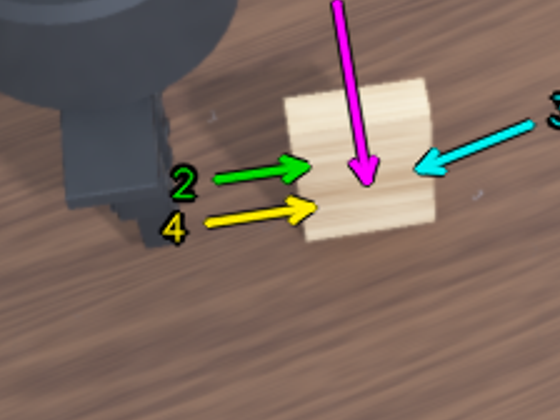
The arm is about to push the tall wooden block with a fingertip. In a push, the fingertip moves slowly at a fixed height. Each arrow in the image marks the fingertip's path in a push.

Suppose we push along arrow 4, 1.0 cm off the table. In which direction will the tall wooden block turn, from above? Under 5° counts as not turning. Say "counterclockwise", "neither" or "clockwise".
neither
